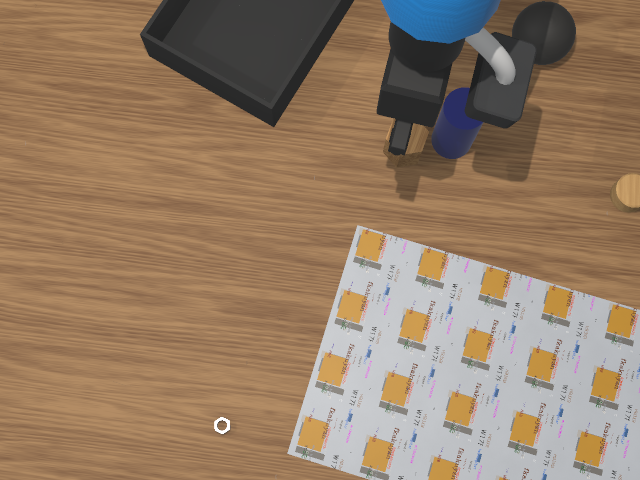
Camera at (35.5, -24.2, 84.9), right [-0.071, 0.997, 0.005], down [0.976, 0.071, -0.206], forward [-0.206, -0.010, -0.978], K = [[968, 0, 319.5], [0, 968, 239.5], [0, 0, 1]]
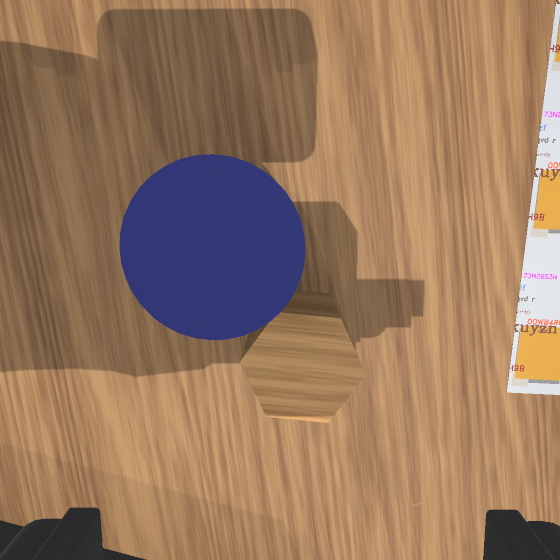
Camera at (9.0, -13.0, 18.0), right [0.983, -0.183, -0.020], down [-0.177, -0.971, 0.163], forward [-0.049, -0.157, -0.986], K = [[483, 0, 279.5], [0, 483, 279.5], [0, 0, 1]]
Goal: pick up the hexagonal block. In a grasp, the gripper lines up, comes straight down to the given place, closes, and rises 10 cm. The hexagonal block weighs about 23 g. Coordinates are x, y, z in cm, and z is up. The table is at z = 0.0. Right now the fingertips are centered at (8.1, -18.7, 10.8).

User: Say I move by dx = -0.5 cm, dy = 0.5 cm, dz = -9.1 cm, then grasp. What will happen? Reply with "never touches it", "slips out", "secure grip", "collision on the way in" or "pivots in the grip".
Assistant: secure grip
